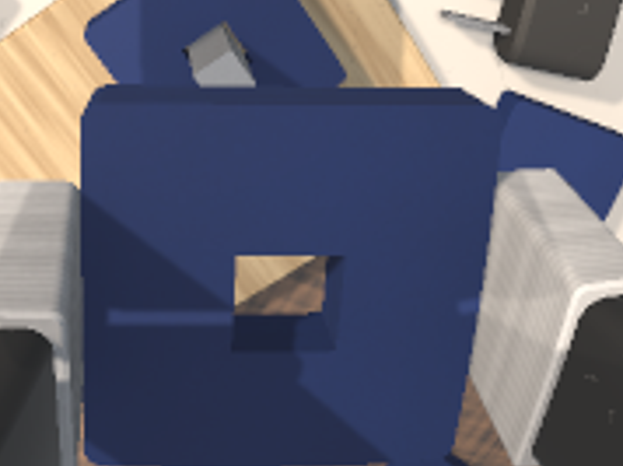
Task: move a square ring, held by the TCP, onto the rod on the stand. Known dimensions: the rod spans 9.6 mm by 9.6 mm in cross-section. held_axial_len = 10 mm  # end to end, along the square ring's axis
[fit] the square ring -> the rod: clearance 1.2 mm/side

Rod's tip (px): (225,80)
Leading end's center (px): (277,269)
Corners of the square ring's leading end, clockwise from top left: (89,83), (473,87), (430,416), (92,421)
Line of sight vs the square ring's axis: 25 degrees
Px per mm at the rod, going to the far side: 4.5
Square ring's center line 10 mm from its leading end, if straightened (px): (289,313)
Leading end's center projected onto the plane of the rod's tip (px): (223,82)
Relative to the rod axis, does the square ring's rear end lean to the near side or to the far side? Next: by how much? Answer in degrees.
Near side, 6 degrees
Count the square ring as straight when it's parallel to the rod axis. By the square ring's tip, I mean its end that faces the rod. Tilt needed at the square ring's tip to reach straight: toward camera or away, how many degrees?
Toward, 6°
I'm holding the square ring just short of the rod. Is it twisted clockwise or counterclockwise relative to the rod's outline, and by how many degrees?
Clockwise, 36 degrees.
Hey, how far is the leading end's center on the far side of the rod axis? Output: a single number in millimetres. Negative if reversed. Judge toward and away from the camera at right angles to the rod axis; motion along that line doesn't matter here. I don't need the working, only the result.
0.2
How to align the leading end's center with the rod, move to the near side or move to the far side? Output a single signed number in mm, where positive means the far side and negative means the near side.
-0.2
